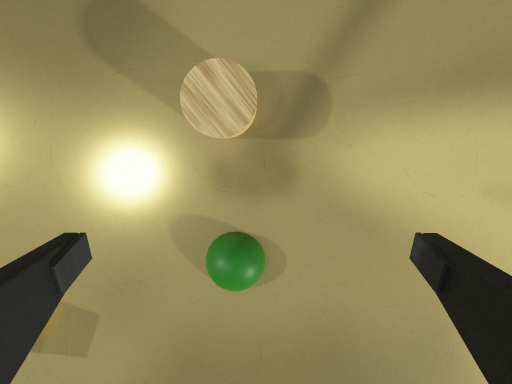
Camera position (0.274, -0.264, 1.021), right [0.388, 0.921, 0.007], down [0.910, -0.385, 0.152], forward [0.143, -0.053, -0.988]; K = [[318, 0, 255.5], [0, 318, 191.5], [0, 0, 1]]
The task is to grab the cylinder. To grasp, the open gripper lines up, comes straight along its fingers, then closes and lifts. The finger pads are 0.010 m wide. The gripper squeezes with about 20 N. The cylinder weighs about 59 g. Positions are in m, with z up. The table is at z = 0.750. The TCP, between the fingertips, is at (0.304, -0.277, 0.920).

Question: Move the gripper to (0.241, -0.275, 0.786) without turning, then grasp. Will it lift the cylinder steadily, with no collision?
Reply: Yes.

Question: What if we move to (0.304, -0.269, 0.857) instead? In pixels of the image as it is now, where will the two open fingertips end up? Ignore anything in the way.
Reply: (165, 201) and (366, 201)

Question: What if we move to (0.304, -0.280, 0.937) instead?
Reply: (49, 268) and (431, 268)
